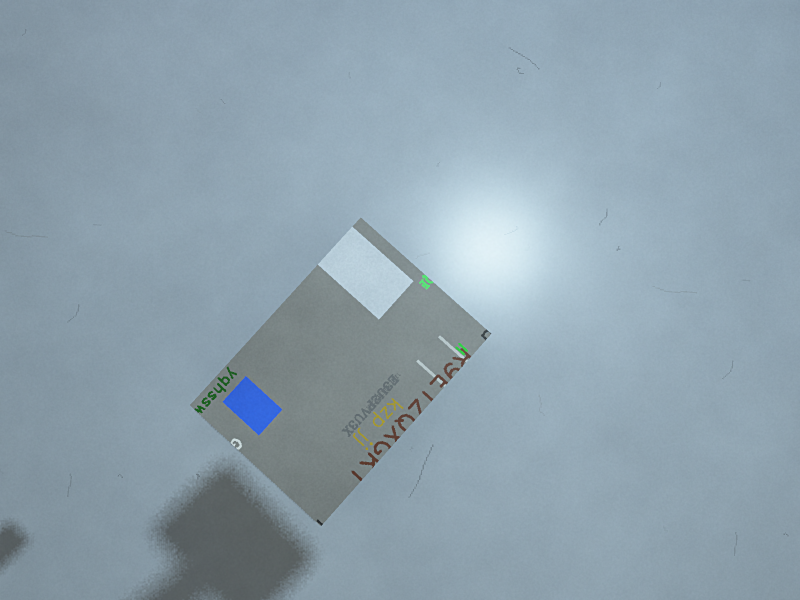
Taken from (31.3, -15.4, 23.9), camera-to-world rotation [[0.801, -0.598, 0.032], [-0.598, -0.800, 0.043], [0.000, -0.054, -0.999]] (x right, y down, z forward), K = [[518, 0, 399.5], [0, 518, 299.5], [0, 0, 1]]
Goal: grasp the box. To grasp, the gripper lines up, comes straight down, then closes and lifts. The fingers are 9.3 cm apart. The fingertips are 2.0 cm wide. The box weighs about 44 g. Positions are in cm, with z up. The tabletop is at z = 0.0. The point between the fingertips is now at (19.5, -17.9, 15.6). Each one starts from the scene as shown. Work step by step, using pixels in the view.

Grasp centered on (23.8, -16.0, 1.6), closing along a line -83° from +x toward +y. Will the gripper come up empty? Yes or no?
Open fingertips: (194, 365) and (342, 526)
Their height above the table: 1.6 cm
Way in: clear.
The fingers overlap it by 0.6 cm from their tips.
Width at the pads: 7.4 cm
Once gripped, the pads press on it head-on.
Weight: about 44 g
Center of mass: (344, 367), 4.6 cm horizontally from the middle of where it's gripped
The pads can hold that.
Answer: No

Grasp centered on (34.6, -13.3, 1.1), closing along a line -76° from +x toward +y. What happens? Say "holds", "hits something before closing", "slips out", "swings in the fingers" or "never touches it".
Open fingertips: (350, 180) and (514, 311)
Their height above the table: 1.1 cm
Way in: clear.
Between the pads: nothing. They close 0.1 cm to the side of it.
Answer: never touches it

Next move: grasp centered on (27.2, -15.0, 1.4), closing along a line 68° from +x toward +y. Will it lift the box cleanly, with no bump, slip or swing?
Open fingertips: (291, 272) and (344, 482)
Their height above the table: 1.4 cm
Way in: a finger hits the box at (319, 494).
Answer: No.

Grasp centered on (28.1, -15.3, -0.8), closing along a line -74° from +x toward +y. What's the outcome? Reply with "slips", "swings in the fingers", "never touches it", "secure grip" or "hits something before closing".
Open fingertips: (268, 306) and (423, 425)
Their height above the table: -0.8 cm
Way in: a finger hits the table at (275, 288).
Answer: hits something before closing
